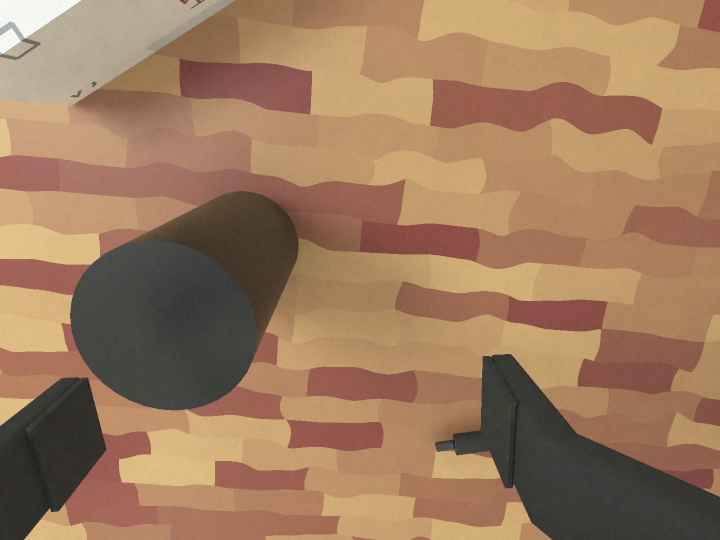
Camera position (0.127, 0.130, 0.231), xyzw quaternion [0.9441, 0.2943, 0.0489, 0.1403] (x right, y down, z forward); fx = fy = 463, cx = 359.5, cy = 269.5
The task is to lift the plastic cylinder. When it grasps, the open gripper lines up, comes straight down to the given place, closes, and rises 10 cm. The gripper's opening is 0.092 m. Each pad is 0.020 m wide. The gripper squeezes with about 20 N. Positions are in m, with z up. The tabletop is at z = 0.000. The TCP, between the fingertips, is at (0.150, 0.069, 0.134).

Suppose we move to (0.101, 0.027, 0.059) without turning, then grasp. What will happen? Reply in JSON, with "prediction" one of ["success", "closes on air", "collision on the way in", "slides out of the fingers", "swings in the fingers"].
{"prediction": "collision on the way in"}
